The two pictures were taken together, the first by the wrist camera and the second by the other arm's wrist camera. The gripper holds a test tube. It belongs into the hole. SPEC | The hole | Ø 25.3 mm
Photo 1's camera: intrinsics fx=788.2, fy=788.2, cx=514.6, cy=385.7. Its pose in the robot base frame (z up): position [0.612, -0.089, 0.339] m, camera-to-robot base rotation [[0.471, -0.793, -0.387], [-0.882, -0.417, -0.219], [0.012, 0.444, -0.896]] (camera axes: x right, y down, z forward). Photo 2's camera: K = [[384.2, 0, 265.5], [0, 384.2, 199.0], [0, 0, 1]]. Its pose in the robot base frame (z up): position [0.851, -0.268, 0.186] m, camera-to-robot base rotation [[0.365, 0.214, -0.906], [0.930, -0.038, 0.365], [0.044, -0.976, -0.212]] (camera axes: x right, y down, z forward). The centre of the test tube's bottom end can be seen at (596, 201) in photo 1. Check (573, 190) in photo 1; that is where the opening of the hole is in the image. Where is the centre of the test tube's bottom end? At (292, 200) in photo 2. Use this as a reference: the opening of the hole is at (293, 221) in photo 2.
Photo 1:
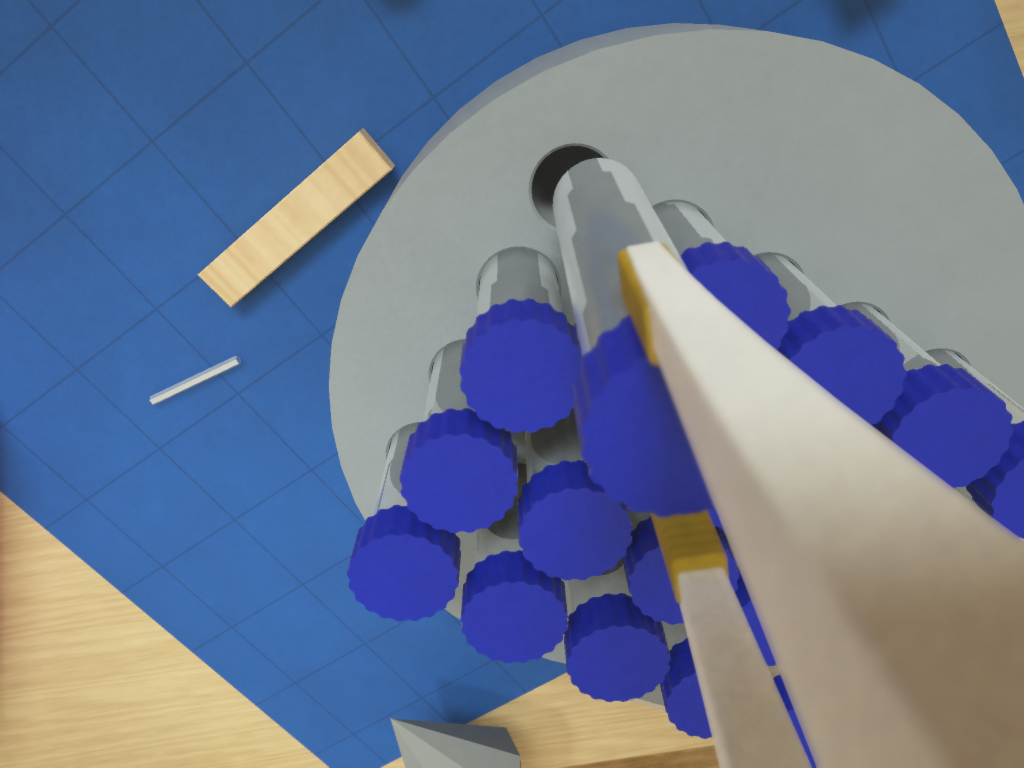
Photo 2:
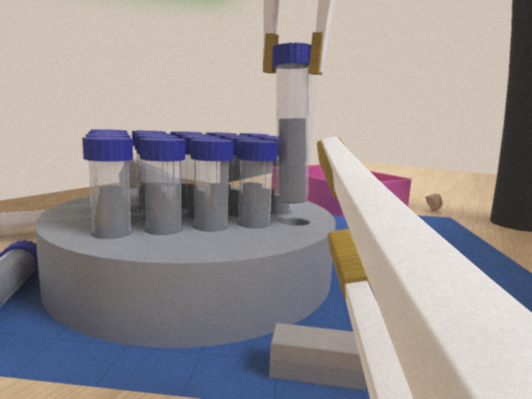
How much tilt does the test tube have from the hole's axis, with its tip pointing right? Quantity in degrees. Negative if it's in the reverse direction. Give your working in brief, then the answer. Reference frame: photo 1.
Tip at (596, 201)
50 mm back along its center line: (621, 268)
If it were straight, that would be at (620, 255)
The difference has a component of 2.0 px right
At about 4.49 px/mm, that's 2.0 / 4.49 = 0.4 mm
Its back end leans asin(0.4 / 50) = 0° that way
So: 0
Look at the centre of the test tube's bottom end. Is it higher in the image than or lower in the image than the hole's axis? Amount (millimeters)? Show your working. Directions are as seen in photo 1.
Tip at (596, 201), hole at (573, 190)
Gap along the axis ≈ 17.9 mm
Pushed straight in, it lands at (590, 187)
Its miss has a component of 2.2 px toward the top of the picture
Scale that way ≈ 3.38 px/mm
Offset = 2.2 / 3.38 = 0.7 mm
So: higher, 0.7 mm
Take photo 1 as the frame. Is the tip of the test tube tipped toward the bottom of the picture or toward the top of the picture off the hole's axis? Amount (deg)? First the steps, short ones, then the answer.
Tip at (596, 201)
50 mm back along its center line: (621, 268)
If it were straight, that would be at (620, 255)
The difference has a component of 13.9 px toward the bottom of the picture
At about 4.36 px/mm, that's 13.9 / 4.36 = 3.2 mm
Its back end leans asin(3.2 / 50) = 4° that way, so its tip points toward the top of the picture
So: up, 4 degrees
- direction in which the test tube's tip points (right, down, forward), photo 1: [-0.02, -0.50, 0.87]
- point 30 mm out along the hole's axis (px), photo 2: (296, 185)
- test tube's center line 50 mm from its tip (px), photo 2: (292, 138)
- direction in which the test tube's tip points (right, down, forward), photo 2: [0.01, 0.98, 0.18]
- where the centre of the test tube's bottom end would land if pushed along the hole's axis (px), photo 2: (291, 222)
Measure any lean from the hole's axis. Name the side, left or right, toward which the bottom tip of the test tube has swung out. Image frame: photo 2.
right
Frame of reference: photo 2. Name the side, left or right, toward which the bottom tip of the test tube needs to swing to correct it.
left
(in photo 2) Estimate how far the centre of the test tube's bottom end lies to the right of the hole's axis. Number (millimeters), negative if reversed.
-2.4
